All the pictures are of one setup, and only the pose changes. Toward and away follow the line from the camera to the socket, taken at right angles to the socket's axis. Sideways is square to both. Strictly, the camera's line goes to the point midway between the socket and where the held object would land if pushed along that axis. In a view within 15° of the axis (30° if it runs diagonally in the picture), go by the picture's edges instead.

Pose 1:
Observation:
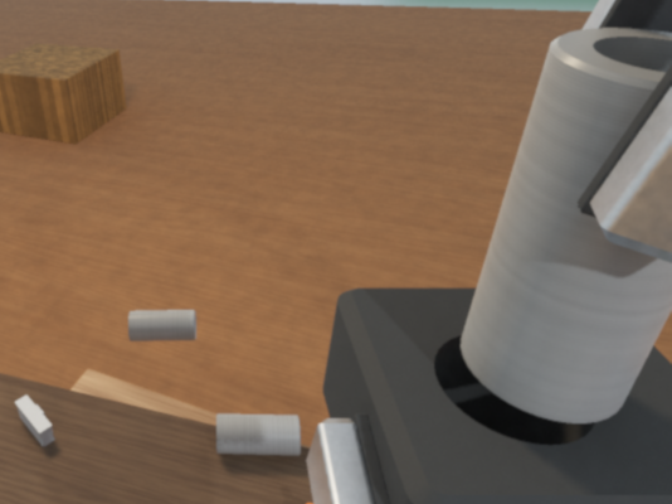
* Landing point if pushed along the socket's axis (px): (529, 388)

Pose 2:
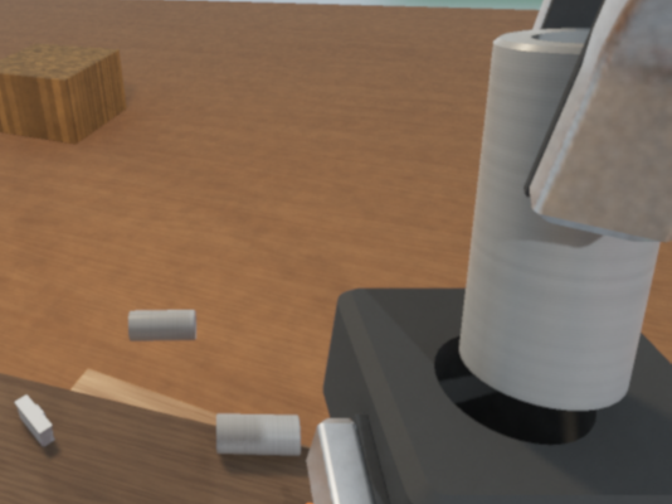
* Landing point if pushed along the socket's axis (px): (529, 387)
